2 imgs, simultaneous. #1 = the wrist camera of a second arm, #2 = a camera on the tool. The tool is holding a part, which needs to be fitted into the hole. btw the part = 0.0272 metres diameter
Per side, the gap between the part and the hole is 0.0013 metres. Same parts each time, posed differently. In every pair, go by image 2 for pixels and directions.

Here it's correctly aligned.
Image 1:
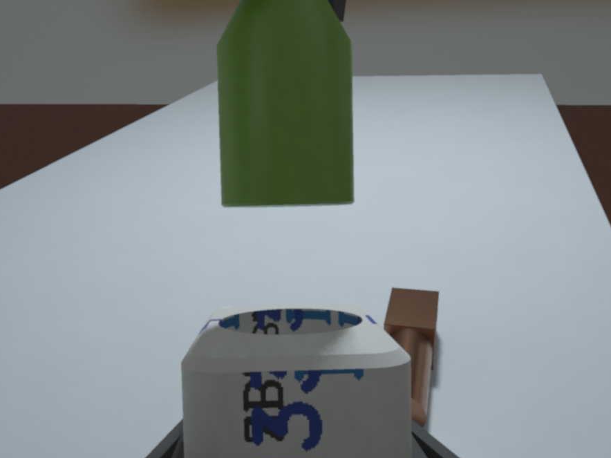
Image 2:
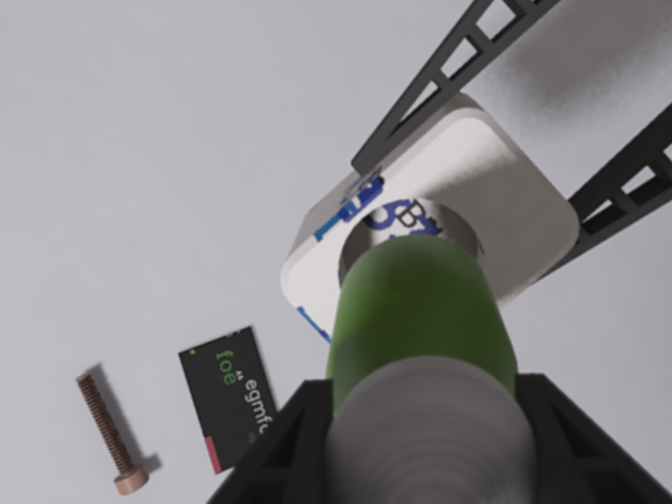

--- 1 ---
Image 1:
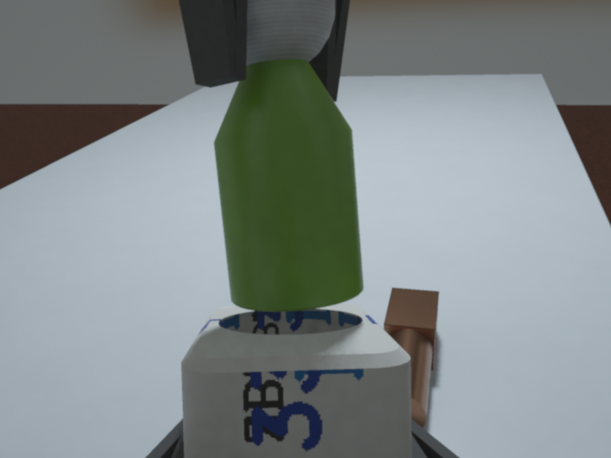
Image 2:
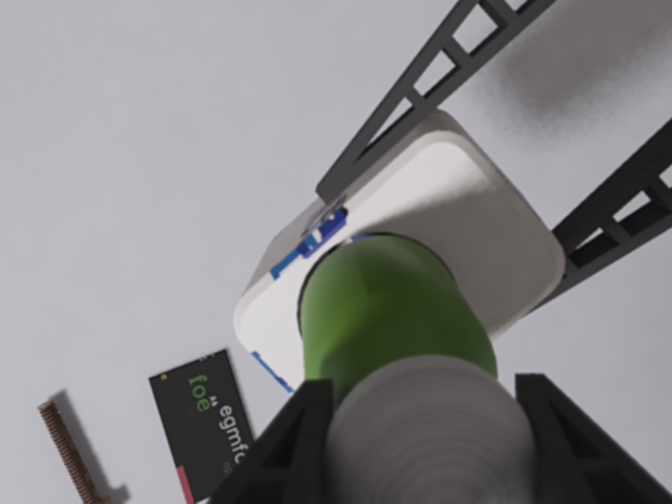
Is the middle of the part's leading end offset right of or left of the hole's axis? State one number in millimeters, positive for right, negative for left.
0.0
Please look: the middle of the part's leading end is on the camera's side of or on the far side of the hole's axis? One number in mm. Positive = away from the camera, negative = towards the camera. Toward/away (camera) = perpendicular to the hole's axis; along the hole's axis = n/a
-2.1

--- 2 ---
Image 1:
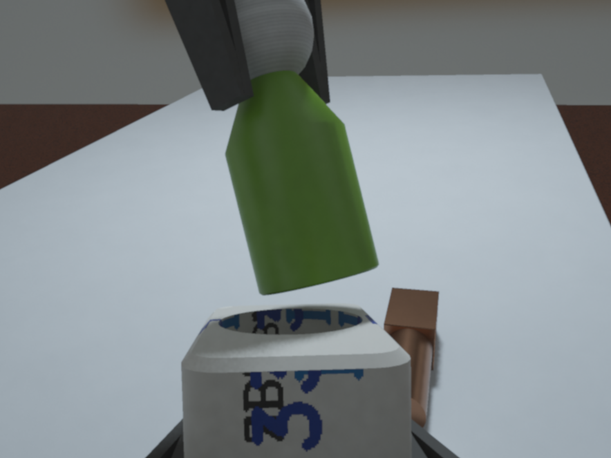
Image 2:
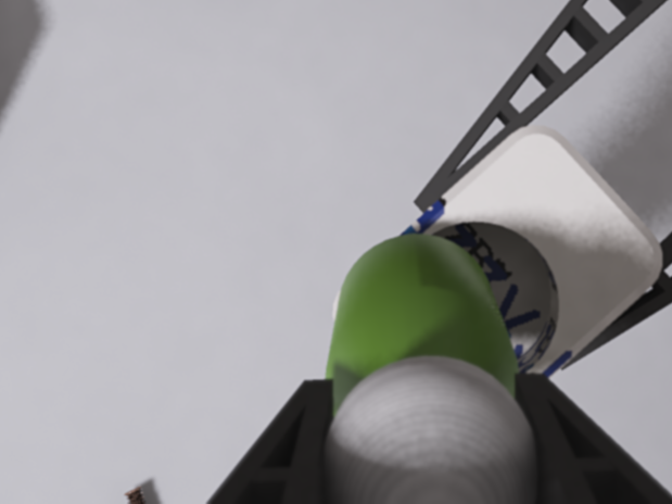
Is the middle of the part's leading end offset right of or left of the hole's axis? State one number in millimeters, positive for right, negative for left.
-10.6
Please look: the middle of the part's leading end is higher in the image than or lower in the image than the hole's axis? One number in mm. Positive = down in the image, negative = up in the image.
0.2

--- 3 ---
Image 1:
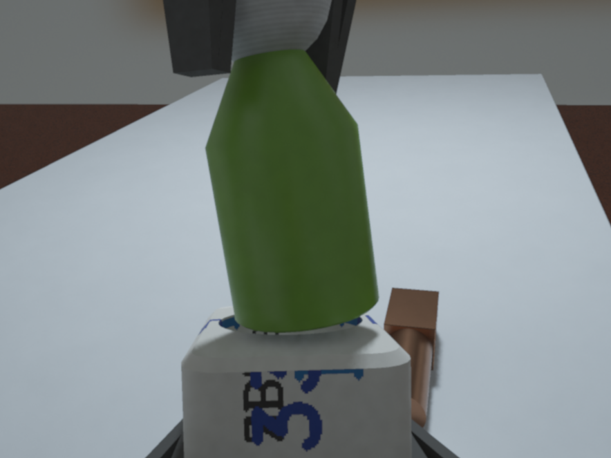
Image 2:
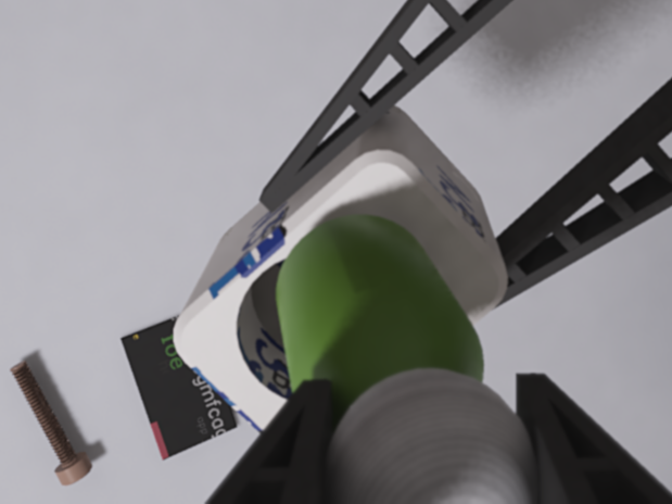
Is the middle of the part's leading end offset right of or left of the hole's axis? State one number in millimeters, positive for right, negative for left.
5.3
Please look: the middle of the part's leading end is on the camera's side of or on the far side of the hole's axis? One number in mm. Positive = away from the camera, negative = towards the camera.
-10.5
